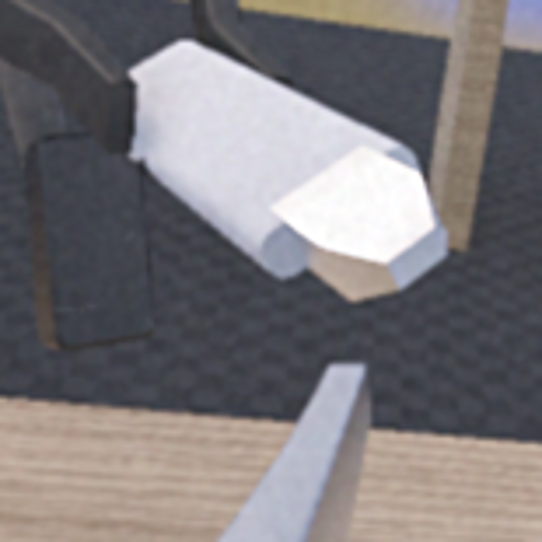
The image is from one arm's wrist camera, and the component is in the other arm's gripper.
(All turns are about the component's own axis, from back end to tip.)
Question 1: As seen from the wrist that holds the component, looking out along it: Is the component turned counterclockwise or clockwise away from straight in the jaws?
clockwise
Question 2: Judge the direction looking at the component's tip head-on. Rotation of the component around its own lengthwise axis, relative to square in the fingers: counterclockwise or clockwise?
counterclockwise
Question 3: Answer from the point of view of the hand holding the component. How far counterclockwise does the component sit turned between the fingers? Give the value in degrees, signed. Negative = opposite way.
-30.3
